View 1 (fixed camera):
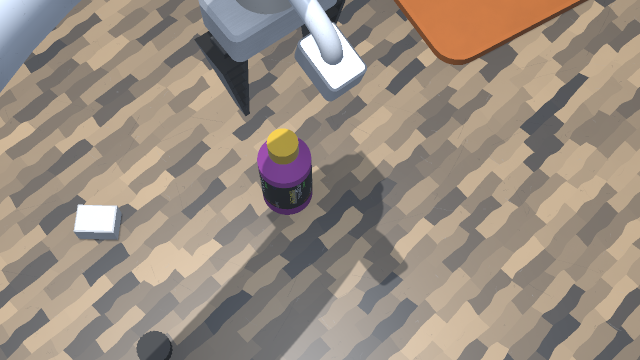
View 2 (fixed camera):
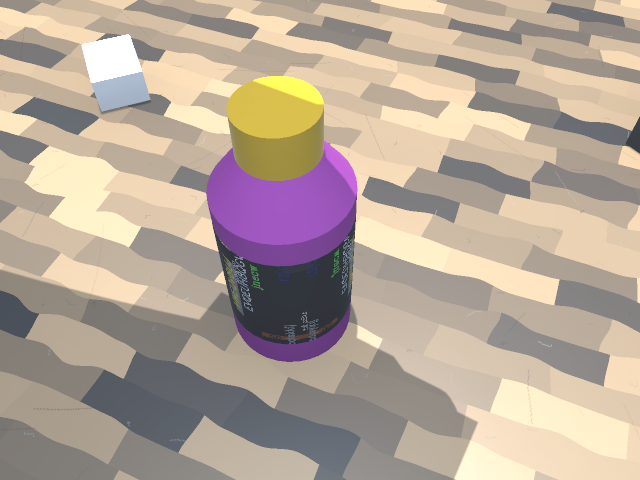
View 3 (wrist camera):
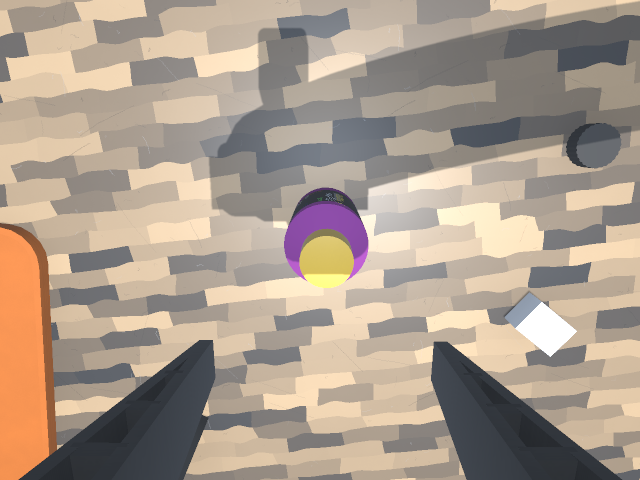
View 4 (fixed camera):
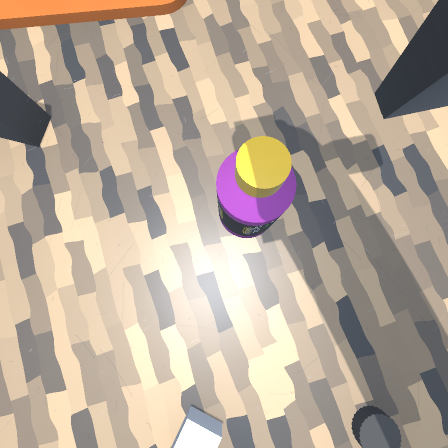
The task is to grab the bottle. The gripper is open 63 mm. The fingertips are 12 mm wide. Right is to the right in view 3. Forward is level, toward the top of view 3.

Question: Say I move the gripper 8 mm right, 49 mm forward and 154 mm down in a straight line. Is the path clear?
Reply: Yes
